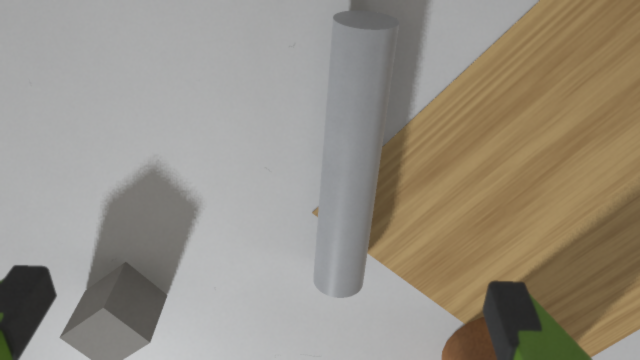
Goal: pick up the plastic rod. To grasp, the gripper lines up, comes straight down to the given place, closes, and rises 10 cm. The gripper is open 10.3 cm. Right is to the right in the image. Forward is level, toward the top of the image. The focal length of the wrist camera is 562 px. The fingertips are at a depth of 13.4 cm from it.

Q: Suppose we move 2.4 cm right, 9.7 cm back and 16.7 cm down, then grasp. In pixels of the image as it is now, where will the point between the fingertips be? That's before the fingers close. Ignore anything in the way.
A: (348, 215)

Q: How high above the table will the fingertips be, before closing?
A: 0.8 cm

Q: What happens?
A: It's held firmly, and lifts cleanly.

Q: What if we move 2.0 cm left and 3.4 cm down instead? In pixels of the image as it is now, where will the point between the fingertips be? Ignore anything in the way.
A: (211, 207)
